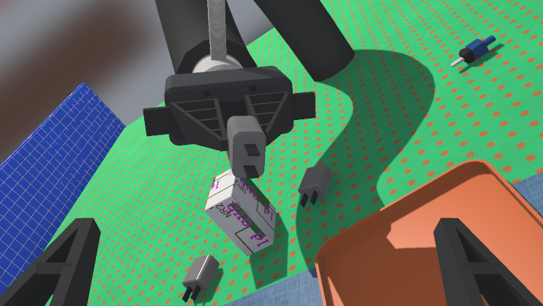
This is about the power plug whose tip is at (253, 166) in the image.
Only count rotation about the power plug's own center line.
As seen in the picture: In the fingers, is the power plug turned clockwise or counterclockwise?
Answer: clockwise

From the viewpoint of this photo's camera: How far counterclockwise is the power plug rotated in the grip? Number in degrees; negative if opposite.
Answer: -6
